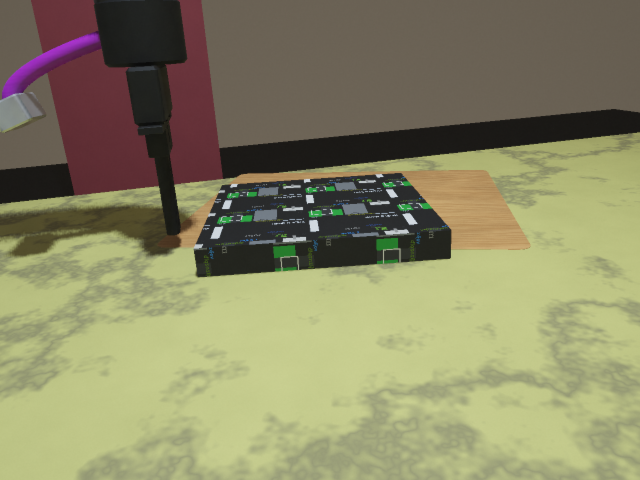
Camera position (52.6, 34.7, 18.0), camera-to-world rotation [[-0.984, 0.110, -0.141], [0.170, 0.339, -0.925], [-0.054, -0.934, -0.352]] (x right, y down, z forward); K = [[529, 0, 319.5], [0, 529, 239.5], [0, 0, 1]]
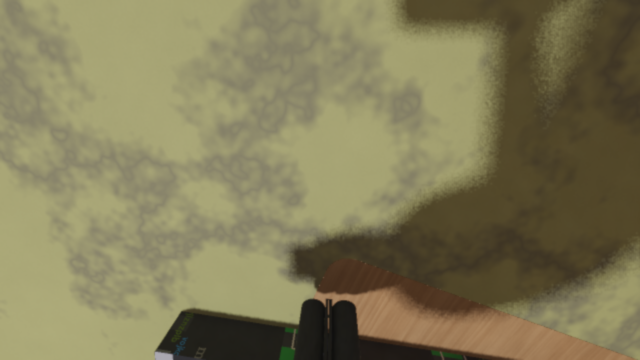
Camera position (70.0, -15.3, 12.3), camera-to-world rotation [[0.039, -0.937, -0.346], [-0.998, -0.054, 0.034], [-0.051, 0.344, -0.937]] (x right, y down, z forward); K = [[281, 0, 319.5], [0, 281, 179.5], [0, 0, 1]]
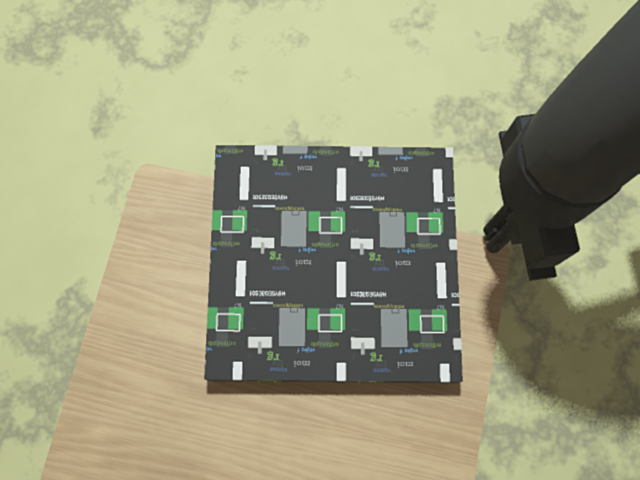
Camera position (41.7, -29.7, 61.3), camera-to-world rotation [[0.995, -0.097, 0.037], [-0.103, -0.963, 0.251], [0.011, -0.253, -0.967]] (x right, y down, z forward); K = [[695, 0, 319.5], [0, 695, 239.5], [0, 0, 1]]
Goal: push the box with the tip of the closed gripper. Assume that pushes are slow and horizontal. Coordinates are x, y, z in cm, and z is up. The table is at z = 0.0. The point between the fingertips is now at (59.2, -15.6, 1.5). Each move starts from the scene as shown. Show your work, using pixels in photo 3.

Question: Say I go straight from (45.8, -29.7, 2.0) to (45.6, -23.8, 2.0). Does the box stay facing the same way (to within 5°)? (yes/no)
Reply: Center of mass: (333, 261)
Path: (361, 416) to (350, 345)
Looking along the push, its line passes 0.3 cm right of the center of mass.
That leaves almost no lever to turn it.
Answer: yes

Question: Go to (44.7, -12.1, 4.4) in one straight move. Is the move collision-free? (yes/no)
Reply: Path of the gripper's tip: (491, 238) to (326, 207)
Height above the table: 1.5 cm to 4.4 cm
After 2.8 cm, a finger hits the box at (455, 223).
Answer: no

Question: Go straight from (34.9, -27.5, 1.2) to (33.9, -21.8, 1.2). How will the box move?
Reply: Center of mass: (333, 261)
Path: (228, 403) to (212, 337)
Looking along the push, its line passes 11.8 cm left of the center of mass.
Pushing on the left turns it clockwise.
Answer: It slides, and turns clockwise by about 15° (seen from above).
